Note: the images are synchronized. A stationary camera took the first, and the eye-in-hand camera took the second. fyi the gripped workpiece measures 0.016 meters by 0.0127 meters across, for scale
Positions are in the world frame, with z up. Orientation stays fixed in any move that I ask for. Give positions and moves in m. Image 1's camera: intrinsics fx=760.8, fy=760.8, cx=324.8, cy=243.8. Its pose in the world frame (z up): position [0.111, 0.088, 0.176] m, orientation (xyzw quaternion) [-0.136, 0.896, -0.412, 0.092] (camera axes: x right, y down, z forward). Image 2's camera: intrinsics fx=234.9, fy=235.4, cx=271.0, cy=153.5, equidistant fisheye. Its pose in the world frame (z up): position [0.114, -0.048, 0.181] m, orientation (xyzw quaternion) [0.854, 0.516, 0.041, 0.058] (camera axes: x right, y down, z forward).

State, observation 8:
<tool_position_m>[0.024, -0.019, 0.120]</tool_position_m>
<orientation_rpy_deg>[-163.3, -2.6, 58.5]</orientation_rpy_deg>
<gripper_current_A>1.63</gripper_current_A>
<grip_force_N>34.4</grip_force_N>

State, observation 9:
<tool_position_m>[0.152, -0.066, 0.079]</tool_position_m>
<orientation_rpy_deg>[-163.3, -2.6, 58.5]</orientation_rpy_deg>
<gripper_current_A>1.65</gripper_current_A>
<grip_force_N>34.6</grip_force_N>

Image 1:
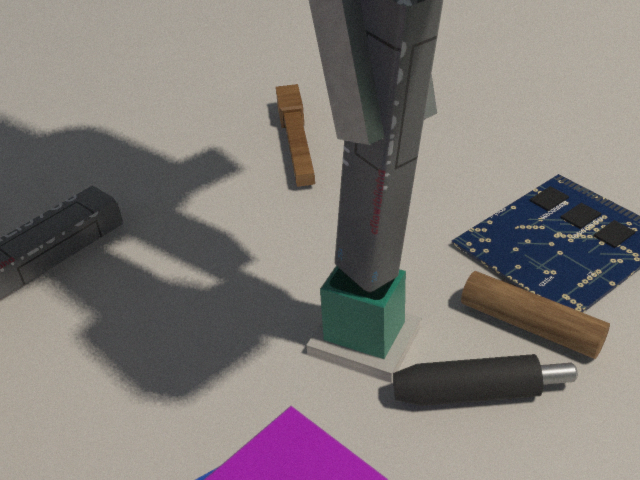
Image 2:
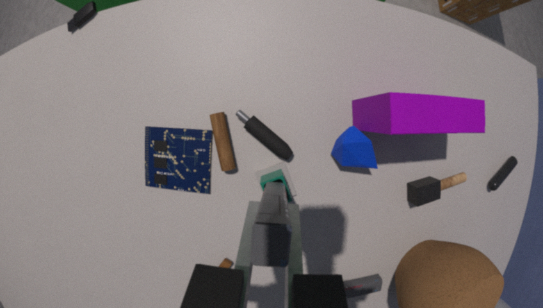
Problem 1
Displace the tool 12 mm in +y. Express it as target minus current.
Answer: [0.000, 0.012, 0.000]
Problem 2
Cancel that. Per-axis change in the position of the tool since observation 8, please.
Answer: [0.128, -0.047, -0.041]
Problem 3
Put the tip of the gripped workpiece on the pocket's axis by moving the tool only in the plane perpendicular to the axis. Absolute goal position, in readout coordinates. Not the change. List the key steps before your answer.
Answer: Now at [0.152, -0.066, 0.079]
Move by [0.001, 0.001, 0.000]
x: 0.152 + 0.001 = 0.153
y: -0.066 + 0.001 = -0.065
z: 0.079 + 0.000 = 0.079
So: [0.153, -0.065, 0.079]
